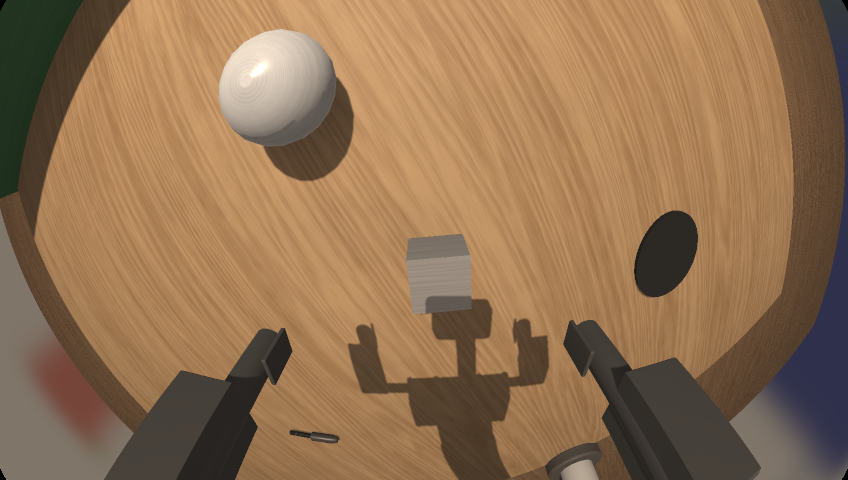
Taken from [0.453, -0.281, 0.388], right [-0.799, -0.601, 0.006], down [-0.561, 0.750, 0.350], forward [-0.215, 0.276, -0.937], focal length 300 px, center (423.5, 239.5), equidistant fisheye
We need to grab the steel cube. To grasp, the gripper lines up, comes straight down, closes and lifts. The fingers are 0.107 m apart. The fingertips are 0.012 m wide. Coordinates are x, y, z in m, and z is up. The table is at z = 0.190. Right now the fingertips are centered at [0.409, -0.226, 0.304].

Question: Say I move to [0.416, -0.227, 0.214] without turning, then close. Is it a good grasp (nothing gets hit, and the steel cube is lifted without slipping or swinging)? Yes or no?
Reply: No

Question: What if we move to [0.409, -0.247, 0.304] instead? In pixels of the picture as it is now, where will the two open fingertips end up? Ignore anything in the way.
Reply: [310, 305] and [603, 293]

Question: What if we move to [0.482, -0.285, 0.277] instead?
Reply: [238, 100] and [510, 78]

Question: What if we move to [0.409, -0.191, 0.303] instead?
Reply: [265, 379] and [503, 384]

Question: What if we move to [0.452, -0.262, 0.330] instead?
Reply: [178, 225] and [608, 210]

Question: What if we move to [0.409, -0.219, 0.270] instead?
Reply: [308, 304] and [528, 299]

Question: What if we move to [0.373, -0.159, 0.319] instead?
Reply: [300, 461] and [511, 464]

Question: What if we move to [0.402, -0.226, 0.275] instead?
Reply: [323, 309] and [550, 302]
